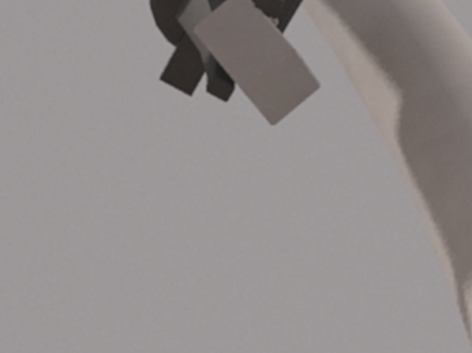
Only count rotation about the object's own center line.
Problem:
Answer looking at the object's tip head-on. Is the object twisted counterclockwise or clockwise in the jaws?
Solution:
Clockwise

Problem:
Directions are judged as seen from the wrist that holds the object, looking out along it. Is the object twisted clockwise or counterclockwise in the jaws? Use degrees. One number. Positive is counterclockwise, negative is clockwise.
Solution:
26

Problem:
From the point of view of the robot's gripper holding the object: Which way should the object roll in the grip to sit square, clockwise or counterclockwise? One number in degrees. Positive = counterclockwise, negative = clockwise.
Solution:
-26
